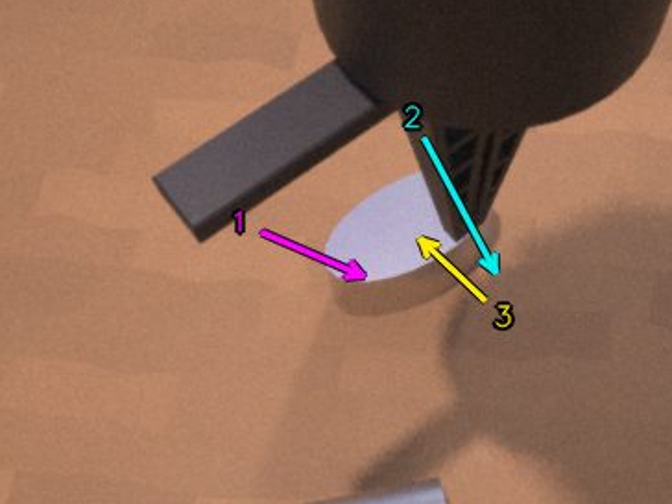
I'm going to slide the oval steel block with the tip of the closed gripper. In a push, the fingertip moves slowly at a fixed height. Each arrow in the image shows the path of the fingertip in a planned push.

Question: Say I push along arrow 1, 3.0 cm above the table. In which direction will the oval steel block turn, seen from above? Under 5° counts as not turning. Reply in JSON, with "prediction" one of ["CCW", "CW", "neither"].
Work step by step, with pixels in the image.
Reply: The push goes from (263, 232) to (362, 275).
In the image, it goes mostly right.
The center of mass is at (410, 243). Projected to the push's height, it's at (410, 230).
The push's line passes below the center of mass.
Pushing right, below the center of mass, turns it counterclockwise.
Answer: {"prediction": "CCW"}
